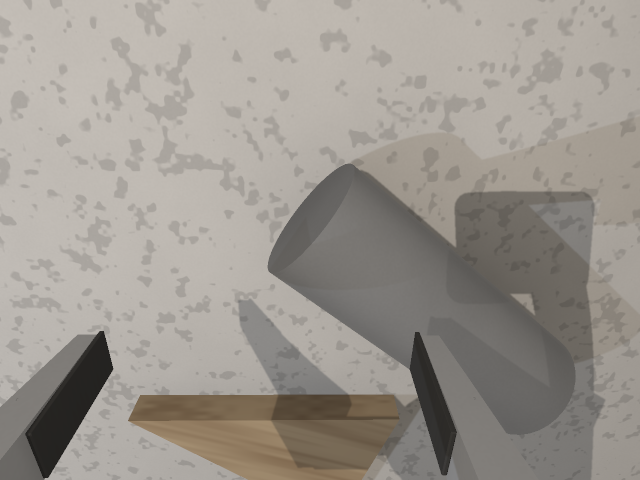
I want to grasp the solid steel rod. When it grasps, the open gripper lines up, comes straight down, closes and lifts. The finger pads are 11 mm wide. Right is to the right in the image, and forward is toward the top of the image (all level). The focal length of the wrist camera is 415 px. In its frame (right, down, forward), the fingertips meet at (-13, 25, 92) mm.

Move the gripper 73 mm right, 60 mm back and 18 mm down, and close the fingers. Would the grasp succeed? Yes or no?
No
